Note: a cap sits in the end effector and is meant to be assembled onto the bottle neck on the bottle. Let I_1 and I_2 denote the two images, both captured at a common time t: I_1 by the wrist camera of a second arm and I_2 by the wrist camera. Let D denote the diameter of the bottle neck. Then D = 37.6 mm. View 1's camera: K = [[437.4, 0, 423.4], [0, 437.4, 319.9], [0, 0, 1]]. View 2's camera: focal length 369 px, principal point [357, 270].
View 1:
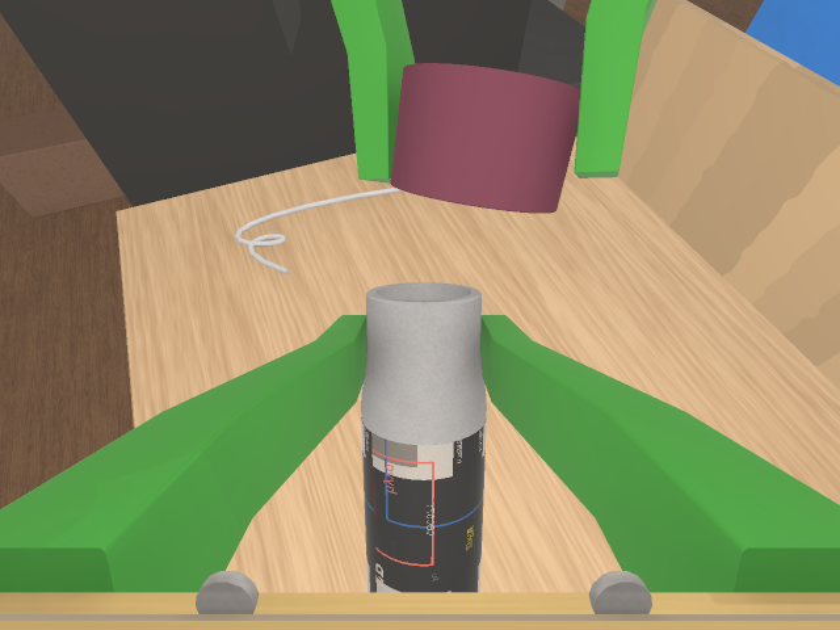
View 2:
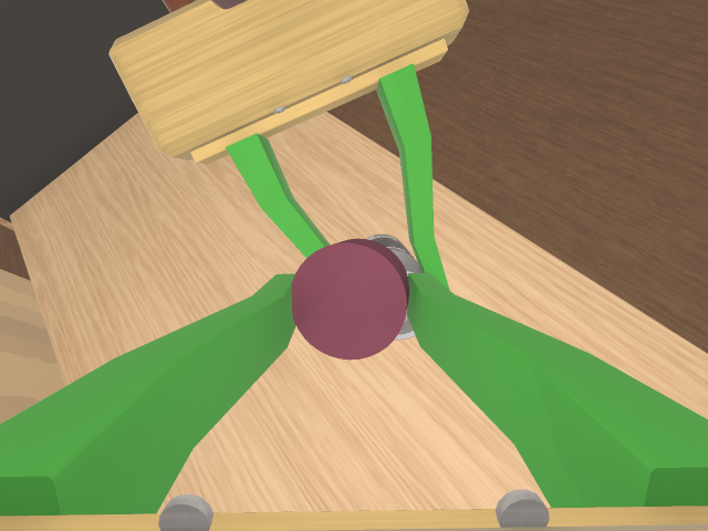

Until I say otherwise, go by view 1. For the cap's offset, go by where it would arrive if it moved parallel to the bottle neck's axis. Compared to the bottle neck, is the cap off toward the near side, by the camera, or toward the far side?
Toward the near side, 23.8 mm.

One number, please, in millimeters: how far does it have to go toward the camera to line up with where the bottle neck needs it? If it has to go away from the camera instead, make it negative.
-23.8 mm

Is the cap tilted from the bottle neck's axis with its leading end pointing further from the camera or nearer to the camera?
further

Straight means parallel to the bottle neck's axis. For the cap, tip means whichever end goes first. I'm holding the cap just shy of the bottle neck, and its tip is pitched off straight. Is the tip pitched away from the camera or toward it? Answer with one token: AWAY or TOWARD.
AWAY

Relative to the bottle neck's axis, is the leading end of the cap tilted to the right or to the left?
left
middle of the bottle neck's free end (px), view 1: [423, 291]
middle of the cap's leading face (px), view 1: [472, 196]
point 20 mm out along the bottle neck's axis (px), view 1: [423, 228]
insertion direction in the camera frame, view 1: [0.00, 0.97, 0.24]
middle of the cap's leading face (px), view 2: [359, 288]
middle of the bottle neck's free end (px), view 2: [398, 306]
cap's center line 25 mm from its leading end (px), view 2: [347, 302]
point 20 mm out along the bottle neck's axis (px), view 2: [404, 320]
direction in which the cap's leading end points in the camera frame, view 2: [0.18, -0.14, 0.97]
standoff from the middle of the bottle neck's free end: 29.0 mm
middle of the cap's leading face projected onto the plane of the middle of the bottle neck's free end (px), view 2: [358, 272]
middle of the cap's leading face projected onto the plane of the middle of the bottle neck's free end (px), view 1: [469, 306]
